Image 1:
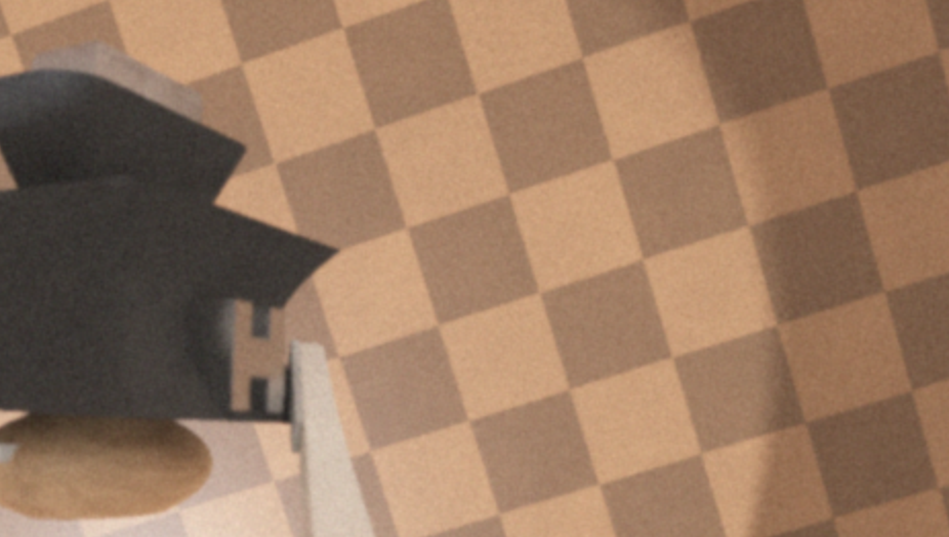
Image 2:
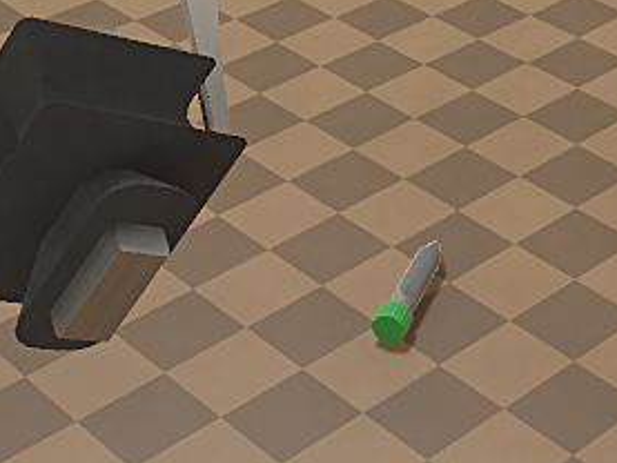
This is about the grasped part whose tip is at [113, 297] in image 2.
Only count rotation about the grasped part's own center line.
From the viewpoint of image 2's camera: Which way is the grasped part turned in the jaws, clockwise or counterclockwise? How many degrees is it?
clockwise, 32°
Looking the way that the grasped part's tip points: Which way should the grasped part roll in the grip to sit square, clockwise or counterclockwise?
clockwise
